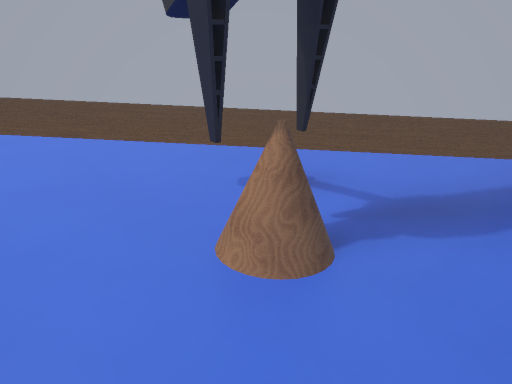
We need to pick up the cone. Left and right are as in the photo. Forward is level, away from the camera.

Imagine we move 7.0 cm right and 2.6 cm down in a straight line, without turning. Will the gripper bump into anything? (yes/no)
yes
